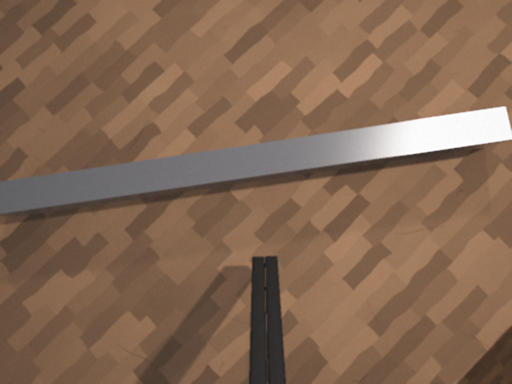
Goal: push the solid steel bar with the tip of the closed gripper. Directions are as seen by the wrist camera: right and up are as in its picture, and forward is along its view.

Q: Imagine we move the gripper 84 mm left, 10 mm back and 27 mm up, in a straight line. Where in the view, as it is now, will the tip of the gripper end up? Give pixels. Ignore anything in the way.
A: (83, 209)

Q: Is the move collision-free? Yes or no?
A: Yes

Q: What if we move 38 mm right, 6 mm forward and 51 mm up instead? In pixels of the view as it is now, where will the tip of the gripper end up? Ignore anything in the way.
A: (338, 160)
